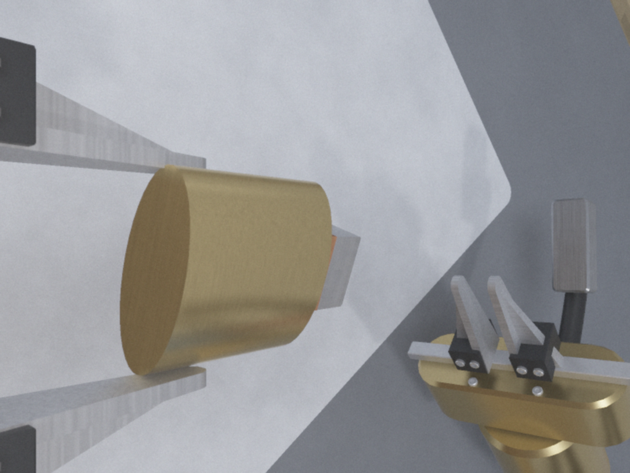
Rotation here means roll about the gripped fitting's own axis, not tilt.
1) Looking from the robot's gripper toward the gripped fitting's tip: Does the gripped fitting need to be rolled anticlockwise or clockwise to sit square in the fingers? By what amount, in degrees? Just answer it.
19.4 degrees anticlockwise
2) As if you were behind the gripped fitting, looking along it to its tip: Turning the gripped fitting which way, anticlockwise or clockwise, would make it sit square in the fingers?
anticlockwise
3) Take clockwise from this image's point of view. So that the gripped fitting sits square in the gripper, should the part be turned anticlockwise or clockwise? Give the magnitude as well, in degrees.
19.4 degrees anticlockwise
